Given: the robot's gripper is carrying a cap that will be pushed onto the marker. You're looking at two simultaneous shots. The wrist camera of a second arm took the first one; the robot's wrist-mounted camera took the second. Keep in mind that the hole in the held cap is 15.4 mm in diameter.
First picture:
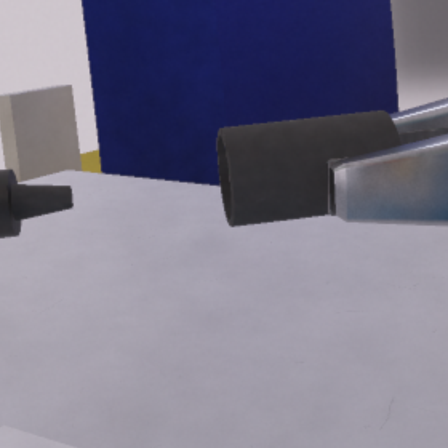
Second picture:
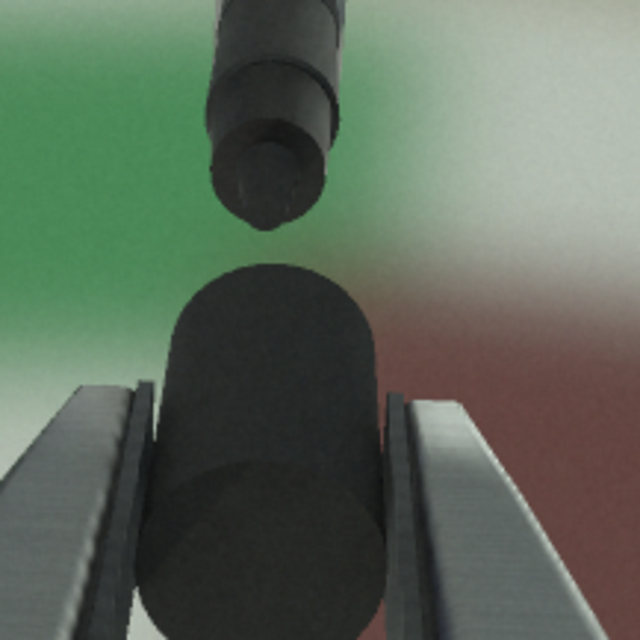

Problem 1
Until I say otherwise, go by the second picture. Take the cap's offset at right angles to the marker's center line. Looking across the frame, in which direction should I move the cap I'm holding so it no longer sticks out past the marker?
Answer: To the left.
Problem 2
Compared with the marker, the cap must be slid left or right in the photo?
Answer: Left
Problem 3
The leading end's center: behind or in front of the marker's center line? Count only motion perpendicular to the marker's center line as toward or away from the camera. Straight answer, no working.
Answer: Behind
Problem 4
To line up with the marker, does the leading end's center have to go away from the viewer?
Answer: No
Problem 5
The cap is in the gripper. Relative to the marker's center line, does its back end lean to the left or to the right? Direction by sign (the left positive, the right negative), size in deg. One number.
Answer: -0.1
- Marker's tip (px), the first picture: (71, 197)
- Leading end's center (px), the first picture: (224, 177)
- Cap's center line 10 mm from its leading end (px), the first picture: (278, 171)
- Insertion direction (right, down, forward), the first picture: [-0.99, 0.10, 0.10]
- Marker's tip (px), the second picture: (265, 212)
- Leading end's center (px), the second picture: (272, 354)
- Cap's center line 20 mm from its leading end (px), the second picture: (265, 483)
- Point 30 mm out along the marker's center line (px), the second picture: (254, 355)
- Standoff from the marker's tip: 28.0 mm
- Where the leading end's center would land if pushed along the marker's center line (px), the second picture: (279, 222)
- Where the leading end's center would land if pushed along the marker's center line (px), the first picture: (70, 193)
